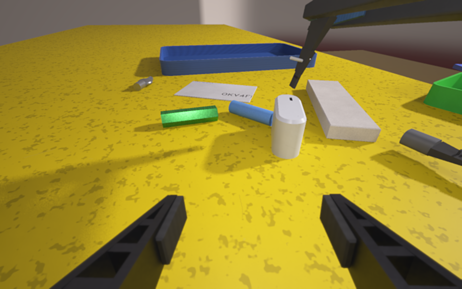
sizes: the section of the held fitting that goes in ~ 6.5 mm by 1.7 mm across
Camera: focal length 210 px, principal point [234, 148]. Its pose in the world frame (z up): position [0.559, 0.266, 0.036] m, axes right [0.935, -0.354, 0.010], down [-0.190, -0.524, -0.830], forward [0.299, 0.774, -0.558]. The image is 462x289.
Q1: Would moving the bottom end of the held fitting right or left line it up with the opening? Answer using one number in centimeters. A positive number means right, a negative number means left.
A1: +0.08

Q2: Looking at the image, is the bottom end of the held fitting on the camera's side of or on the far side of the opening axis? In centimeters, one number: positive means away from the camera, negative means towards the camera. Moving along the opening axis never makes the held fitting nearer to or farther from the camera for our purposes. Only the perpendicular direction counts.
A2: -0.25

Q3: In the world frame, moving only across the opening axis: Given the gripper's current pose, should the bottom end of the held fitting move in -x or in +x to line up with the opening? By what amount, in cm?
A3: +x, 0.22 cm

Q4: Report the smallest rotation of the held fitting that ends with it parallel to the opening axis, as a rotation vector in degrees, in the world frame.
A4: [-7, -14, 0]

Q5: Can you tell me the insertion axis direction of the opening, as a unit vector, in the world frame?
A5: [0.00, 0.00, -1.00]

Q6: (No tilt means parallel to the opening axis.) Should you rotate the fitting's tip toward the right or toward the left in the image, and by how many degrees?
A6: Toward the right, 16°

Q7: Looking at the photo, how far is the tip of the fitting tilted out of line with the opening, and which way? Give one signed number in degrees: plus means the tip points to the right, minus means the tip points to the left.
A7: -16°

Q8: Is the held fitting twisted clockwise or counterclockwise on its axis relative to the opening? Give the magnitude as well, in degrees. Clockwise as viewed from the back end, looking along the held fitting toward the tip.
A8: Hard to tell from this view: probably between 7° counterclockwise and 56° counterclockwise. I'd look again from closer, or from another side.

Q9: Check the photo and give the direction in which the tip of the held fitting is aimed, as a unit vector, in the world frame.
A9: [-0.24, 0.12, -0.96]

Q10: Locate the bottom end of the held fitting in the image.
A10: [291, 87]

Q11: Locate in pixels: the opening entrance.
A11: [290, 99]

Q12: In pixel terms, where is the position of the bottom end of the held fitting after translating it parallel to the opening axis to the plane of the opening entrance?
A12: [289, 100]
